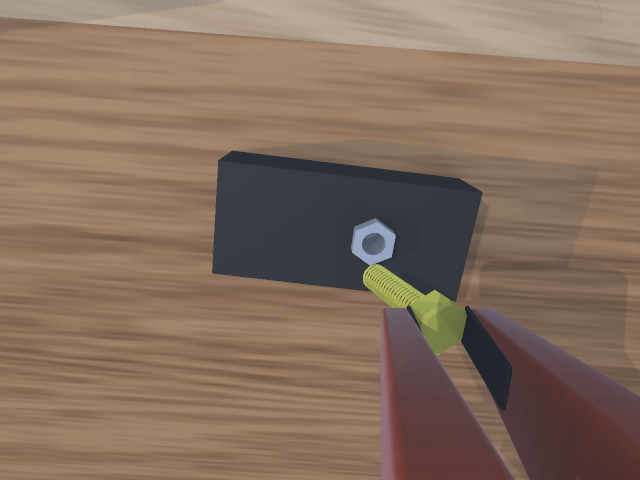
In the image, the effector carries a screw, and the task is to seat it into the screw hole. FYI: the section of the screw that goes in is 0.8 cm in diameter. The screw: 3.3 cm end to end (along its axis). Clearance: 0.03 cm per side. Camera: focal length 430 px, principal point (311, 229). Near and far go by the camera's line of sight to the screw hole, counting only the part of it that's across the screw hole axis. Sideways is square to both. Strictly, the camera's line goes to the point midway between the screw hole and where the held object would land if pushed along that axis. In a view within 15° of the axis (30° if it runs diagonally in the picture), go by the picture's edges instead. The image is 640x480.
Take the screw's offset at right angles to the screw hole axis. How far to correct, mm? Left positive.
-3.4 mm

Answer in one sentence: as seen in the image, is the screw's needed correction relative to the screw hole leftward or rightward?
Its needed correction is rightward.

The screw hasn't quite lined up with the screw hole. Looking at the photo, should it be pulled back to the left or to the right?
It should be pulled back to the right.

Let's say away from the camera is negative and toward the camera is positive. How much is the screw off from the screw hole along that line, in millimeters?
+1.5 mm

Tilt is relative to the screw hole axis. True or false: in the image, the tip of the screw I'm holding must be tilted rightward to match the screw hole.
True
